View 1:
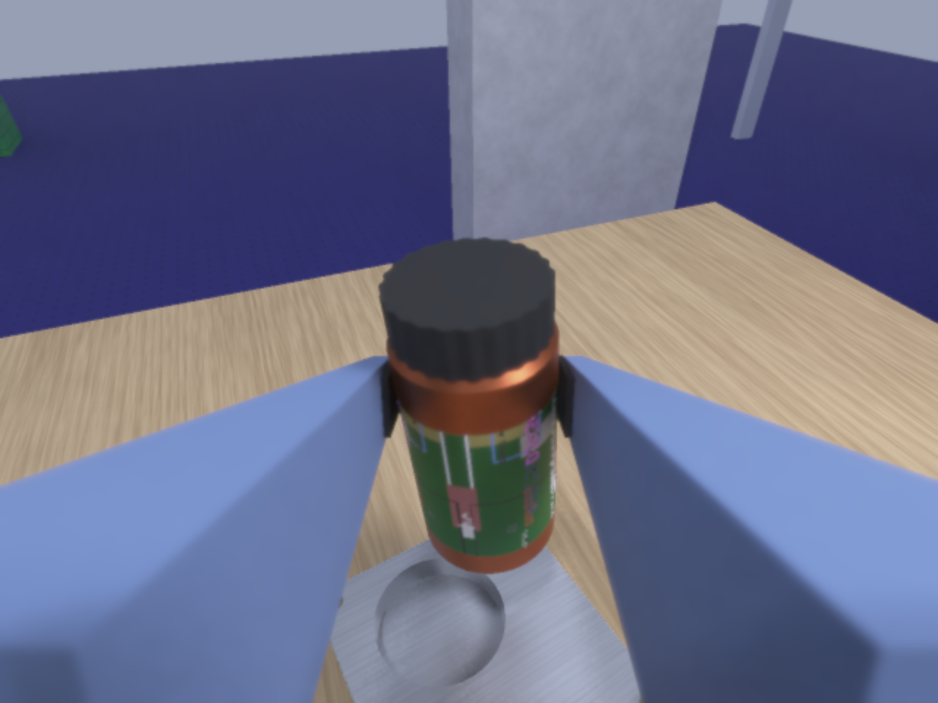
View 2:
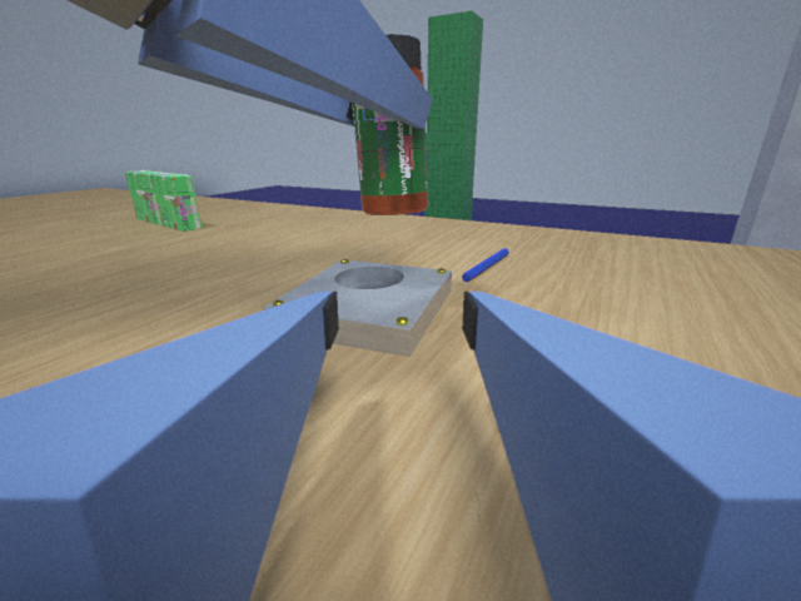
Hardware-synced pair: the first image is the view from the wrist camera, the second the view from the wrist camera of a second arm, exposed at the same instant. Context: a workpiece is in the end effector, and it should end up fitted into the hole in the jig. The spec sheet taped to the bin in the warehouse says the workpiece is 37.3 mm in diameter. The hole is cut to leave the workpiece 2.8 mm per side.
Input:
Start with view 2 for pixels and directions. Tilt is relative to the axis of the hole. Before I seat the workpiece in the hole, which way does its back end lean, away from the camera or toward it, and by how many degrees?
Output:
Away from the camera, by 3 degrees.

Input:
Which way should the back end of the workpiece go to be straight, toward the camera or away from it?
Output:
Toward the camera, by 3°.

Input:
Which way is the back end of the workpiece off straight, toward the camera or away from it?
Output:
Away from the camera, by 3°.

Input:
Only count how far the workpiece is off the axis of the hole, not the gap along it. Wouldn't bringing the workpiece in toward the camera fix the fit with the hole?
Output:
No

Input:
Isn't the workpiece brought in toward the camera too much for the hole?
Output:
Yes

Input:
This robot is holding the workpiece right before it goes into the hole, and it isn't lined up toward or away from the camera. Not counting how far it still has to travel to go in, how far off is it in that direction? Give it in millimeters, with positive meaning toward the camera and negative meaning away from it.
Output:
+7.7 mm

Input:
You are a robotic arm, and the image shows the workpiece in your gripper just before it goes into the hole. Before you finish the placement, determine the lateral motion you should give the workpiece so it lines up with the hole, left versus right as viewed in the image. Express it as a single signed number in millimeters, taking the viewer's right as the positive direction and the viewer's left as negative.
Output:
-16.3 mm

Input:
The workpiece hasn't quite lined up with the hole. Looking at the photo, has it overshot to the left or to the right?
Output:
It has overshot to the right.

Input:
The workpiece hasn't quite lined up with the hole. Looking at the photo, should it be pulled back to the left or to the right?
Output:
It should be pulled back to the left.

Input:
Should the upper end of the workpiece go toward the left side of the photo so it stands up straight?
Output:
No

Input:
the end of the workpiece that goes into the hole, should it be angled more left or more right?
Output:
left

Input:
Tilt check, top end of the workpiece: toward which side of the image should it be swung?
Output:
Right
